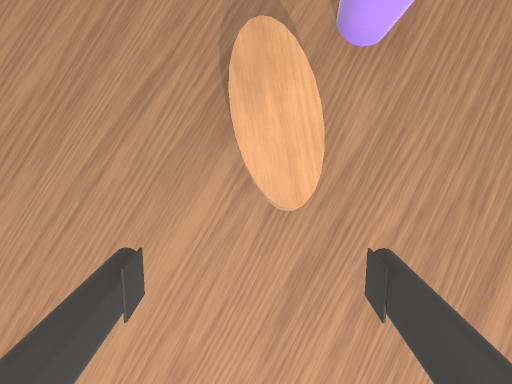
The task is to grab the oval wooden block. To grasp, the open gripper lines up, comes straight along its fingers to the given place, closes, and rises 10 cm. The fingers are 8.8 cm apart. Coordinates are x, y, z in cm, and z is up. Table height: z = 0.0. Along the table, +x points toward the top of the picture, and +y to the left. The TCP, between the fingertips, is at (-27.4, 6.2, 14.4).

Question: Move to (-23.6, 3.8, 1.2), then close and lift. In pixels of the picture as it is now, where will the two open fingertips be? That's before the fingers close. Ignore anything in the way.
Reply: (228, 211) and (342, 211)

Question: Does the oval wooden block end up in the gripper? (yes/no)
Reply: no
